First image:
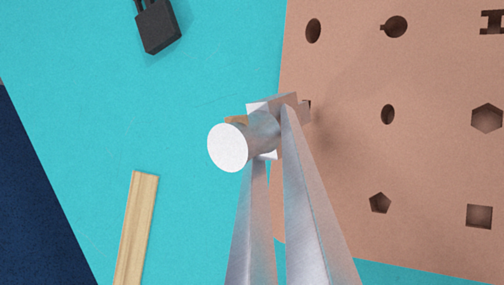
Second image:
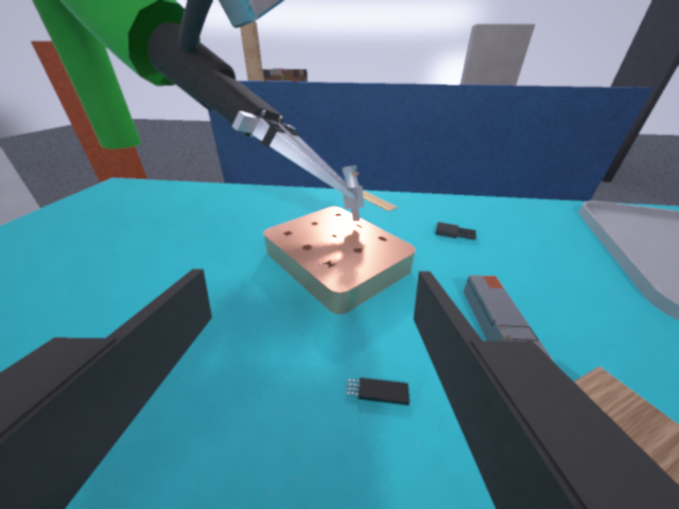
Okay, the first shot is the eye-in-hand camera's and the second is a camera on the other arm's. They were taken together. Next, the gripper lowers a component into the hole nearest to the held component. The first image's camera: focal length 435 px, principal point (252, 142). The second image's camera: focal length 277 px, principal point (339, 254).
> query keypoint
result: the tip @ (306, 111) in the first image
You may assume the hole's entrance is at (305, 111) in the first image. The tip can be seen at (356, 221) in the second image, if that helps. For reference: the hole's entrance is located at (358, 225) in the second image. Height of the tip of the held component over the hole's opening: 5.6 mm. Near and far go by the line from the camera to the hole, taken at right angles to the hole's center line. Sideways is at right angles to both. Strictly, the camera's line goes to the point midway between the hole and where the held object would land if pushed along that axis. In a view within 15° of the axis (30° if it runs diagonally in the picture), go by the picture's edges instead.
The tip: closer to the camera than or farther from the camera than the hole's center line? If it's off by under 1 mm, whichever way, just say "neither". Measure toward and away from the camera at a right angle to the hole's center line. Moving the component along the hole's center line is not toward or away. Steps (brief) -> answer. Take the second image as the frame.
The second image: tip at (356, 221), hole at (358, 225)
The first image: tip at (306, 111), hole at (305, 111)
Let g be the gap along the axis, d the offset away from the second image's camera, and s the offset to the right in the second image
s ≈ -2.4 mm
In the second image it looks 4.3 mm out along the axis: 0.88 g + 0.47 d = 4.3
In the first image it looks -0.1 mm across the axis (down is positive): 0.9 d - 0.43 s = -0.1
Solving: g = 5.6 mm, d = -1.3 mm
Answer: closer
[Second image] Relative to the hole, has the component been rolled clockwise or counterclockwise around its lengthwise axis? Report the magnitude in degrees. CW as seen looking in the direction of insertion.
counterclockwise, 8°
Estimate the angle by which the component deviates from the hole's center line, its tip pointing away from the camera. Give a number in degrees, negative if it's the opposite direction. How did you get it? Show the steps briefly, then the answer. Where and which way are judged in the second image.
If it were straight, the component would be seen about 63° from end-on
It's seen about 80° from end-on
Its back end leans 80 - 63 = 17° farther from the camera, so its tip points closer to the camera
Answer: -17
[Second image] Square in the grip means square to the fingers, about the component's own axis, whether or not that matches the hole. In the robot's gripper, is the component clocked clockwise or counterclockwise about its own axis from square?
clockwise
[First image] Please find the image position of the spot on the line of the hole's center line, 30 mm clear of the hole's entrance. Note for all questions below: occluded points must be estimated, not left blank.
(273, 97)
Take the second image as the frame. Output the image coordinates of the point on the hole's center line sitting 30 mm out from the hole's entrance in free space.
(360, 197)
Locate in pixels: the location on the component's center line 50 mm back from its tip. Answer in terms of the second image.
(349, 168)
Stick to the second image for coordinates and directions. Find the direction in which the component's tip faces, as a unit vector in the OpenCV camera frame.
[0.15, 0.95, 0.28]
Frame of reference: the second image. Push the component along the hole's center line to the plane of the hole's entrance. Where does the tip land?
(356, 226)
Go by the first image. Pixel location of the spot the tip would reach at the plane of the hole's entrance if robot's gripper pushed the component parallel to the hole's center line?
(311, 113)
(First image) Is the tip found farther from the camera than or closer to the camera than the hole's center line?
closer
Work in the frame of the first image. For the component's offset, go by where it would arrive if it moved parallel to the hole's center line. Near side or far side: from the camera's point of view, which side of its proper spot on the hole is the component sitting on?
Near side
